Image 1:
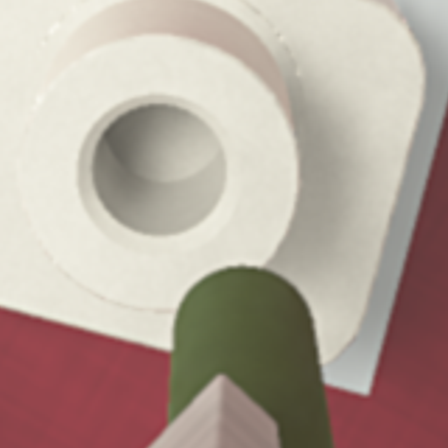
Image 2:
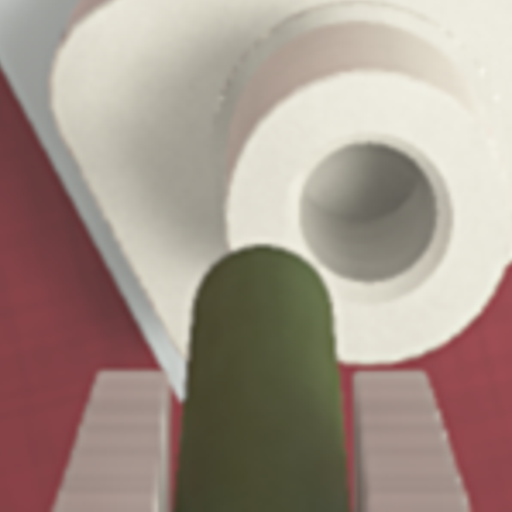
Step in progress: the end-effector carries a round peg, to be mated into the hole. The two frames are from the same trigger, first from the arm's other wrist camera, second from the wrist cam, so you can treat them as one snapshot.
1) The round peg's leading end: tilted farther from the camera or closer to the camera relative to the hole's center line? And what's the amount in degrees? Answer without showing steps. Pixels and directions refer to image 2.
0.0°
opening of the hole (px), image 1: (158, 175)
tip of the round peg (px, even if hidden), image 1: (243, 326)
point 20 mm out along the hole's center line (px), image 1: (151, 251)
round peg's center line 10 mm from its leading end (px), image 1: (246, 379)
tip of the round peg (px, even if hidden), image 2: (262, 308)
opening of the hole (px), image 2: (368, 218)
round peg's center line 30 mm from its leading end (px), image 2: (262, 480)
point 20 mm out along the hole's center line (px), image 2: (381, 301)
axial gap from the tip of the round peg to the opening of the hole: 20.0 mm
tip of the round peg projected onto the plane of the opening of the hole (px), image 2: (262, 225)
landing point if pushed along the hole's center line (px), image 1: (239, 240)
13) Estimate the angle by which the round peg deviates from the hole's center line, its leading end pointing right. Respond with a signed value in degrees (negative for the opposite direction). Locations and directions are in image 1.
0.0
